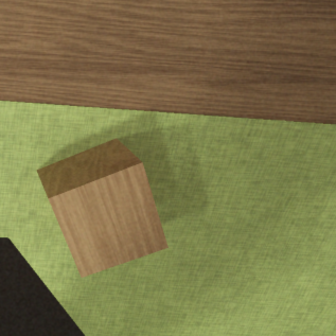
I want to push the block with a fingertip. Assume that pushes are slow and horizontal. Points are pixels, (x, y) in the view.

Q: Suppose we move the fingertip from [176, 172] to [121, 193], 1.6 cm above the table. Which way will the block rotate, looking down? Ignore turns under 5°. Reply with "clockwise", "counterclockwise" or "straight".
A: straight
